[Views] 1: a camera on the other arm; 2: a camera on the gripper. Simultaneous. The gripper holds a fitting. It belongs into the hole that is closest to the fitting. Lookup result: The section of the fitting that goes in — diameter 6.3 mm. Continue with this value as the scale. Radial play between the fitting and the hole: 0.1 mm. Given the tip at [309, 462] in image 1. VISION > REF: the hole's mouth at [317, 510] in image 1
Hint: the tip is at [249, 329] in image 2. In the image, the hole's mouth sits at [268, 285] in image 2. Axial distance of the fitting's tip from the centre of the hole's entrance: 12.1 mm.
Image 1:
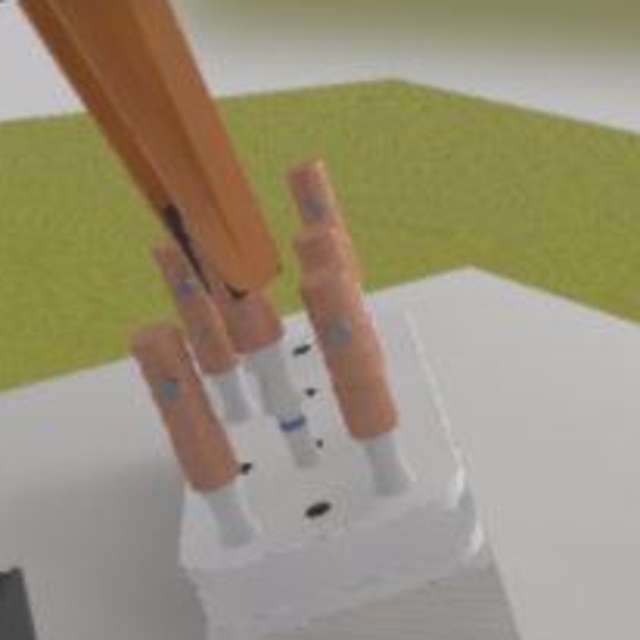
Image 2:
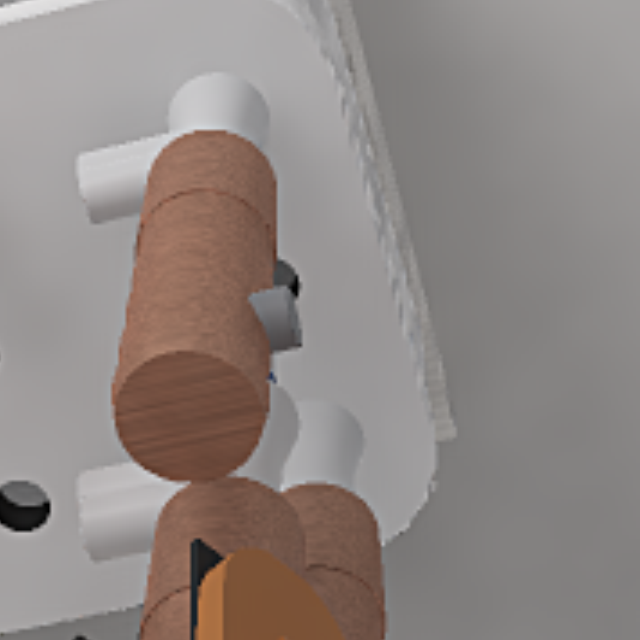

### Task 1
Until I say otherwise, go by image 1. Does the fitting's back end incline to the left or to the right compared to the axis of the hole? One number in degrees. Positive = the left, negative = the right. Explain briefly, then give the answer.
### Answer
Tip at [309, 462]
30 mm back along its center line: [263, 350]
If it were straight, that would be at [265, 350]
The difference has a component of 1.8 px to the left
At about 4.48 px/mm, that's 1.8 / 4.48 = 0.4 mm
Its back end leans asin(0.4 / 30) = 1° that way, so its tip points to the right
=> 1

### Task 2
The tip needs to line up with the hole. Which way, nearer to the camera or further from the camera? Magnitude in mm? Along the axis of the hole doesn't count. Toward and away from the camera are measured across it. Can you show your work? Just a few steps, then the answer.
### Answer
Image 1: tip at [309, 462], hole at [317, 510]
Image 2: tip at [249, 329], hole at [268, 285]
Let g be the gap along the axis, d the offset away from image 1's camera, and s the offset to the right in image 1
s ≈ 2.2 mm
In image 1 it looks 11.1 mm out along the axis: 0.88 g + 0.48 d = 11.1
In image 2 it looks -1.7 mm across the axis (right is positive): -0.91 d - 0.41 s = -1.7
Solving: g = 12.1 mm, d = 0.9 mm
=> nearer, 0.9 mm

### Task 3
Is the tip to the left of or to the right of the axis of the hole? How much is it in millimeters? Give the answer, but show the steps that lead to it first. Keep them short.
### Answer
Tip at [309, 462], hole at [317, 510]
Gap along the axis ≈ 12.1 mm
Pushed straight in, it lands at [325, 504]
Its miss has a component of 9.2 px to the right
Scale that way ≈ 4.21 px/mm
Offset = 9.2 / 4.21 = 2.2 mm
=> right, 2.2 mm

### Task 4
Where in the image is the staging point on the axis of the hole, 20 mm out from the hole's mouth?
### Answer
[290, 439]

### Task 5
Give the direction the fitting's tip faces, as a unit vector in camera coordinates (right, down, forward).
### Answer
[0.31, 0.86, 0.41]

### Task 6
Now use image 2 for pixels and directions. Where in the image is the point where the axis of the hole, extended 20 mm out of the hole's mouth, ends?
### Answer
[265, 387]

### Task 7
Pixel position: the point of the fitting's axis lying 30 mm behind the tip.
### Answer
[231, 522]

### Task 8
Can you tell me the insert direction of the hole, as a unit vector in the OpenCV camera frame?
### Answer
[0.06, -0.28, 0.96]

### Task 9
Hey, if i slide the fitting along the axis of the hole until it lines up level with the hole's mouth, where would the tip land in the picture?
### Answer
[252, 271]

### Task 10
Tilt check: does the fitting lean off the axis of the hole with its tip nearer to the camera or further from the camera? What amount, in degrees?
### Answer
nearer, 2°
